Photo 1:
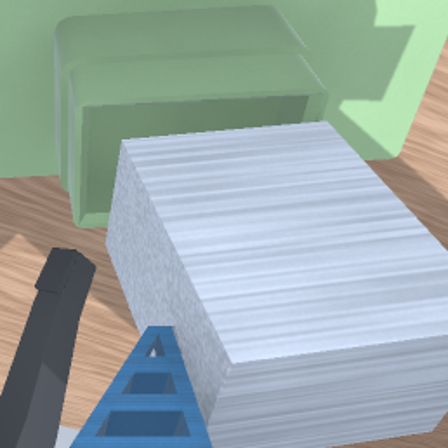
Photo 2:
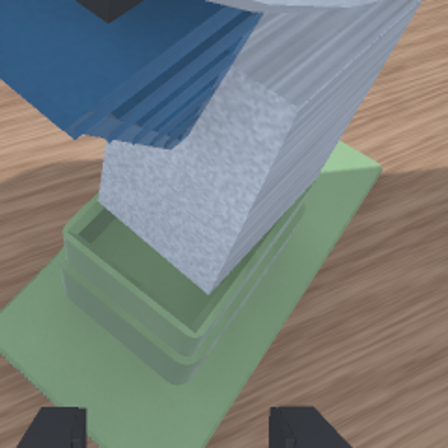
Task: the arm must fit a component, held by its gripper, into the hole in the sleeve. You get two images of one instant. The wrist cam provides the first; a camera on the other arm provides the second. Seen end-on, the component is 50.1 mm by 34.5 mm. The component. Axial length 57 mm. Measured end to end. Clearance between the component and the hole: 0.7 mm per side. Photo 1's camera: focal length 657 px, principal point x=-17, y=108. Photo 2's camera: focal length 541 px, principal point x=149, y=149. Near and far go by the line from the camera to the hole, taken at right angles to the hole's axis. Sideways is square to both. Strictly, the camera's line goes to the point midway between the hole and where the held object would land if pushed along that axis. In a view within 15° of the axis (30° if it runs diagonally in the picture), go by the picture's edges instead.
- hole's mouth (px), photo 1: x=191, y=164
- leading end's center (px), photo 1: x=210, y=184
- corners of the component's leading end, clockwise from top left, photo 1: x=121, y=139, x=326, y=120, x=286, y=223, x=105, y=243
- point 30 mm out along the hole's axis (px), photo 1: x=226, y=257
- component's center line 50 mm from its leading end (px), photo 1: x=322, y=367
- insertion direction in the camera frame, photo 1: [0.00, -0.60, 0.80]
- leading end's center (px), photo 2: x=213, y=189
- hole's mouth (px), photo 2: x=194, y=203
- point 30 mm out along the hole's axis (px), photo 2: x=212, y=133
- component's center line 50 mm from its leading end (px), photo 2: x=275, y=28
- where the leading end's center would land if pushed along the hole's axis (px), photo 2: x=210, y=199
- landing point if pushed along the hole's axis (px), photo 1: x=205, y=170
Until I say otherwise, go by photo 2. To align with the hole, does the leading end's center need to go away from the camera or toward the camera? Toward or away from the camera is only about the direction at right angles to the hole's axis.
toward
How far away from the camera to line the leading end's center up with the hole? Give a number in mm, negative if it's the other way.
-2.5
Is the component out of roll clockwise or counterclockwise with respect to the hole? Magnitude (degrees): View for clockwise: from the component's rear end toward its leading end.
clockwise, 4°
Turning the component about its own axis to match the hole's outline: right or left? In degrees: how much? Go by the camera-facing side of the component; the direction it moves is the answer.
right, 4°
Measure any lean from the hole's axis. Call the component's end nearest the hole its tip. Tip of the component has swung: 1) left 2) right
1
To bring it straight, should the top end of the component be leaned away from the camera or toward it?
Lean it 8 degrees toward the camera.
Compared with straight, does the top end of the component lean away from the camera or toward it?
away
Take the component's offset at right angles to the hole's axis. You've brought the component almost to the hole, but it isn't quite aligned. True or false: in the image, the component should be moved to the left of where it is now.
True
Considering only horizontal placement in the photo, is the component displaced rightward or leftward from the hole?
It's displaced rightward.
